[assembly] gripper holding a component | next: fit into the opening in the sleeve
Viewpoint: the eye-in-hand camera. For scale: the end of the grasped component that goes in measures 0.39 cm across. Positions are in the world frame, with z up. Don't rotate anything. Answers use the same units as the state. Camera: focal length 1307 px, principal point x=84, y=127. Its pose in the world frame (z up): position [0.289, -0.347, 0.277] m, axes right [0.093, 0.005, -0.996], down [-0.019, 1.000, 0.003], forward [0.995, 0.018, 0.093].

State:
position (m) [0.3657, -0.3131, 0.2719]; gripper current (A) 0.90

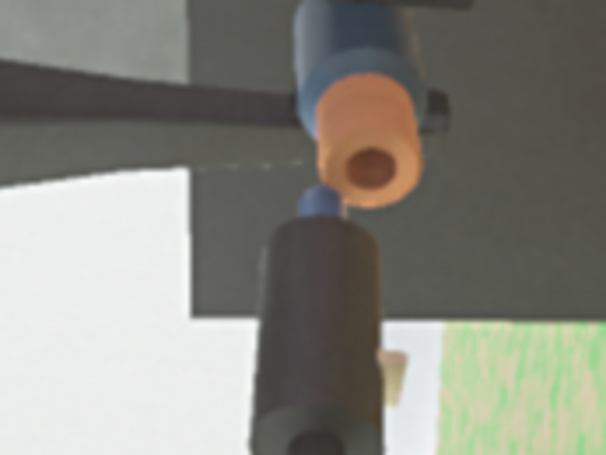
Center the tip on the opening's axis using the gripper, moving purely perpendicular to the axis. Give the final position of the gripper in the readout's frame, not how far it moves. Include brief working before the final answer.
Now at [0.3657, -0.3131, 0.2719]
Move by [-0.0017, -0.0023, -0.0039]
x: 0.3657 - 0.0017 = 0.3640
y: -0.3131 - 0.0023 = -0.3154
z: 0.2719 - 0.0039 = 0.2680
Answer: [0.3640, -0.3154, 0.2680]
